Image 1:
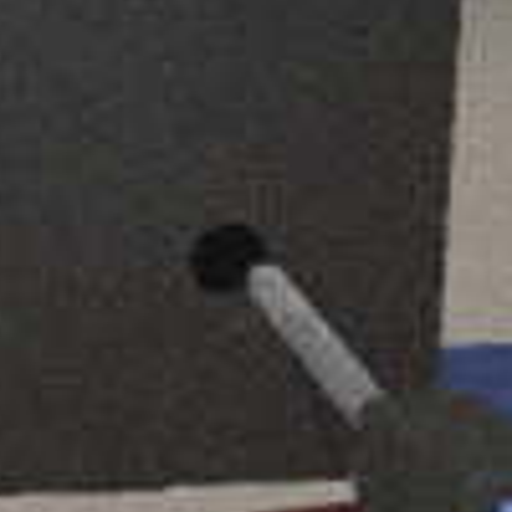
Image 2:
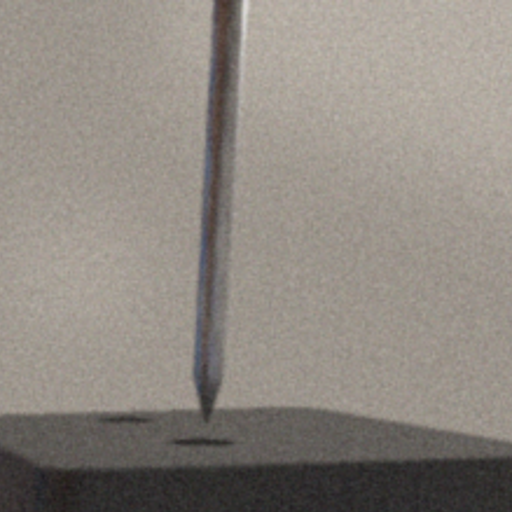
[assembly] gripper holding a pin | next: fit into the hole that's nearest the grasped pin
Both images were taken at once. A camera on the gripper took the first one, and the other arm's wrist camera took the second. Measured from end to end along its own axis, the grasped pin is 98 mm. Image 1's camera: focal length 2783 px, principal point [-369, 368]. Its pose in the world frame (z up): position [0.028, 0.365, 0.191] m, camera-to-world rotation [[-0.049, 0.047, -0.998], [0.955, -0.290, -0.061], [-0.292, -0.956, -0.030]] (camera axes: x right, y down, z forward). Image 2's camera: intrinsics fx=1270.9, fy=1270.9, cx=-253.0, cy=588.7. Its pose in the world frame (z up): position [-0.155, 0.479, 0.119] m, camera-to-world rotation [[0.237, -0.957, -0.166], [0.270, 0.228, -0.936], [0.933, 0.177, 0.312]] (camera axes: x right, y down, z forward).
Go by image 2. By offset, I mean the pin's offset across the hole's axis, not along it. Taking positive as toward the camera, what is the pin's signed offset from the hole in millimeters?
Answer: +1.2 mm

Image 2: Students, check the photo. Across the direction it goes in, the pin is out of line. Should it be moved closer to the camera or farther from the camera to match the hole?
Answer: Farther

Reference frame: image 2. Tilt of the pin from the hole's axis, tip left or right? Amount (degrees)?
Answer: 0°
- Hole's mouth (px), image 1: [229, 260]
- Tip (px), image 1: [254, 268]
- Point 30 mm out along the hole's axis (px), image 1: [345, 411]
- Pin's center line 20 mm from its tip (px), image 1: [330, 363]
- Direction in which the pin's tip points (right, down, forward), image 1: [0.00, -0.30, 0.95]
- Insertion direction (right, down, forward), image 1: [0.00, -0.31, 0.95]
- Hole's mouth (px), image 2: [200, 442]
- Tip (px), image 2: [206, 422]
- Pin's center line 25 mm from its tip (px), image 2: [225, 77]
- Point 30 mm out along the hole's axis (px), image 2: [221, 31]
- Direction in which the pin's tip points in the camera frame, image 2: [0.02, 0.98, 0.22]
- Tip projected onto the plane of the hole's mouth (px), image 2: [205, 443]
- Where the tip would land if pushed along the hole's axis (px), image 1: [248, 261]
